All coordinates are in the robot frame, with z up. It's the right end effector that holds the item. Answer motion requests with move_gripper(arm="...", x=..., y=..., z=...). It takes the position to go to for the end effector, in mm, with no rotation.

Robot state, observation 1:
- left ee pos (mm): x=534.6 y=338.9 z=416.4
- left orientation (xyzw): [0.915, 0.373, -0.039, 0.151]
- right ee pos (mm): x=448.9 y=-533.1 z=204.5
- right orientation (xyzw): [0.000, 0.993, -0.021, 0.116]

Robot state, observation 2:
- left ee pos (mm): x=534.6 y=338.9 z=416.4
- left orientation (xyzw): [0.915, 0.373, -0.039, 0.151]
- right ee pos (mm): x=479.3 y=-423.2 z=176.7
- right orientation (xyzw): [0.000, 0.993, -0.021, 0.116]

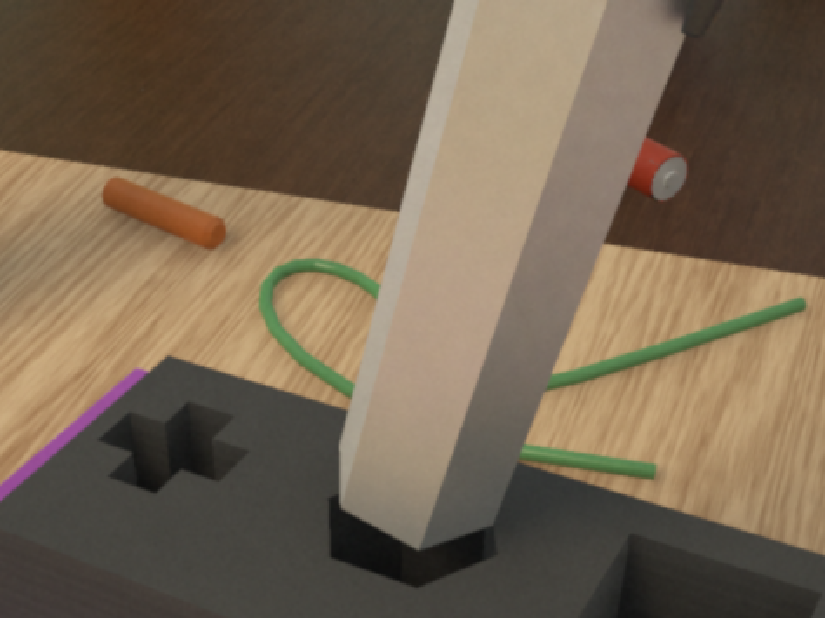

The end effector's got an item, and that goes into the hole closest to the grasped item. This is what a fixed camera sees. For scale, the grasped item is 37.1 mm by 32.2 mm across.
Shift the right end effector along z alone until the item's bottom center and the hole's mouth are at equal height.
move_gripper(arm="right", x=479.3, y=-423.2, z=168.8)

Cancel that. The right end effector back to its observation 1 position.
move_gripper(arm="right", x=448.9, y=-533.1, z=204.5)

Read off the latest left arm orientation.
[0.915, 0.373, -0.039, 0.151]
